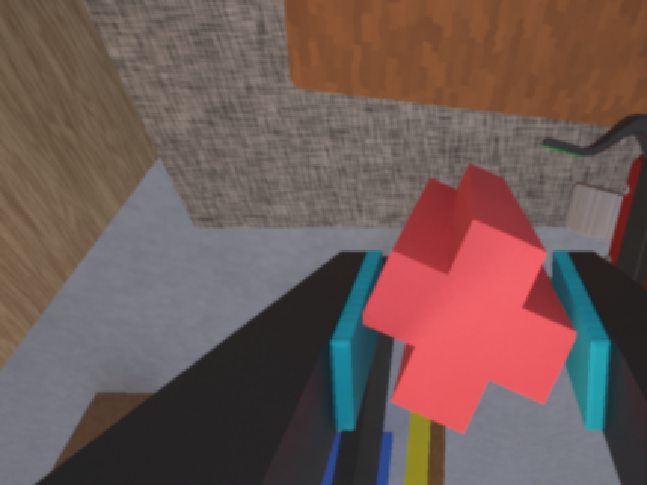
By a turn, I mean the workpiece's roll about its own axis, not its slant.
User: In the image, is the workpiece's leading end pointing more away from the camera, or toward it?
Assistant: away

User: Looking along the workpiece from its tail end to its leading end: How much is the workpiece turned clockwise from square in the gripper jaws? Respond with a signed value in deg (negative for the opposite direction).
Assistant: +24
